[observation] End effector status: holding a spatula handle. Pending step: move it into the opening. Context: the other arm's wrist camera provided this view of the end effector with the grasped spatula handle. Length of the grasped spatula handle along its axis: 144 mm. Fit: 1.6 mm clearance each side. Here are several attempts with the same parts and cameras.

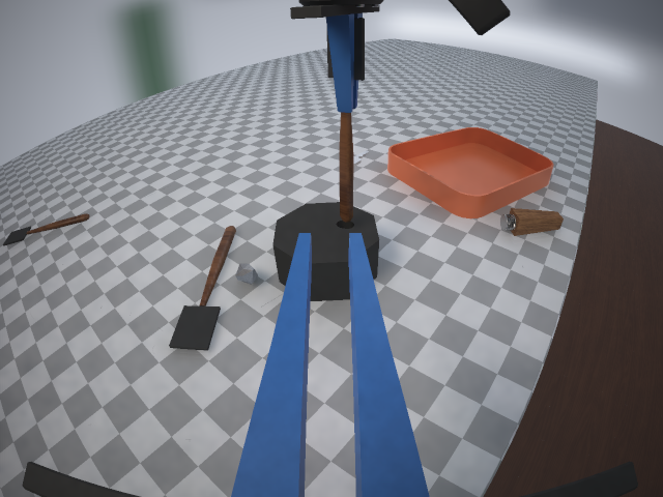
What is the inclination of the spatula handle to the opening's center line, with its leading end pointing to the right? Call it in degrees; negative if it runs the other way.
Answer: -1
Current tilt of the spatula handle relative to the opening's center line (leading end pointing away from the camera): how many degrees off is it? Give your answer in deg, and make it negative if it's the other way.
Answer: -7
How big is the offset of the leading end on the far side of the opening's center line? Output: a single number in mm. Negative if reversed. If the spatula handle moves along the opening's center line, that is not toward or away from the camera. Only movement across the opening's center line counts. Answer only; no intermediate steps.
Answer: -6.9
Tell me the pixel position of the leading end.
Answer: [346, 220]
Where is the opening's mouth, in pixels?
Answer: [345, 224]

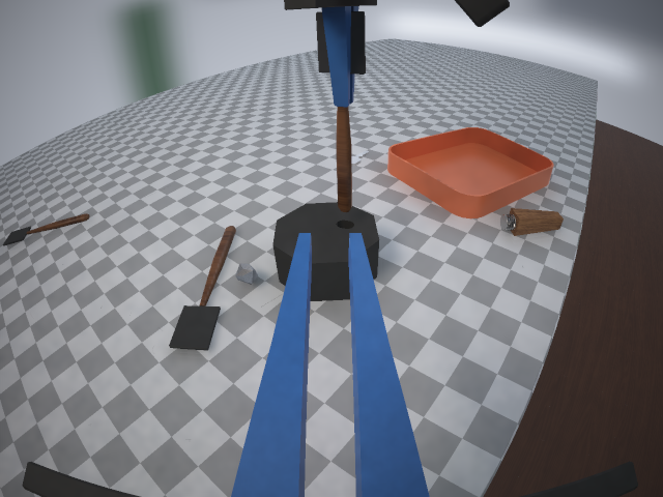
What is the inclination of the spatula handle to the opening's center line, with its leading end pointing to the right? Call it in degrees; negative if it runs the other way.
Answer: 0
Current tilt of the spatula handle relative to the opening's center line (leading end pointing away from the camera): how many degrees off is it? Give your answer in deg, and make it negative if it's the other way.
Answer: 0
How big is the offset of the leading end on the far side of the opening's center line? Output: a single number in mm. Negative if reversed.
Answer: 0.0
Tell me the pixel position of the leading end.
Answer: [345, 210]
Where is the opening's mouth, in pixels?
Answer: [345, 224]

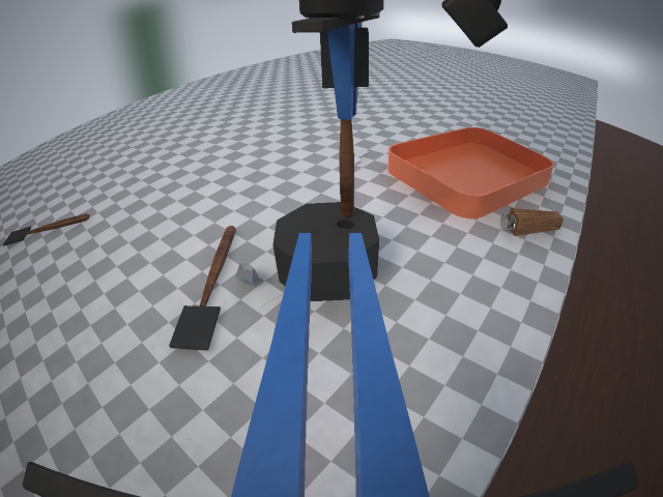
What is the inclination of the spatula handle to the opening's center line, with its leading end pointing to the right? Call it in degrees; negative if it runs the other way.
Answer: 0
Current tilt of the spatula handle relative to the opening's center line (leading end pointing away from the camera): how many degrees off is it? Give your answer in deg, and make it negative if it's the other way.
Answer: +1
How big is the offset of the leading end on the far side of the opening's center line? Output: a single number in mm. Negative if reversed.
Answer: +9.0
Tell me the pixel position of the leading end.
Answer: [347, 216]
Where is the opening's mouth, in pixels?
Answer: [345, 224]

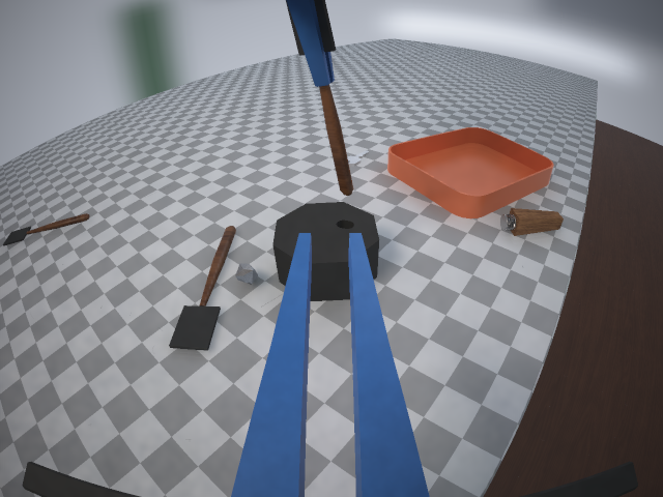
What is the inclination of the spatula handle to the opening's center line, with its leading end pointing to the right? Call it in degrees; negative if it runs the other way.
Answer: +10
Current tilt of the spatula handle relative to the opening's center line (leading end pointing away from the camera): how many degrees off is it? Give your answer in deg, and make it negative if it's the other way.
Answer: -2
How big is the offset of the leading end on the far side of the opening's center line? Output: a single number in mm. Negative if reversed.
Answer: -0.1
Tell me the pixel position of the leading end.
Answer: [347, 193]
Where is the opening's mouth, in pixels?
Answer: [345, 224]
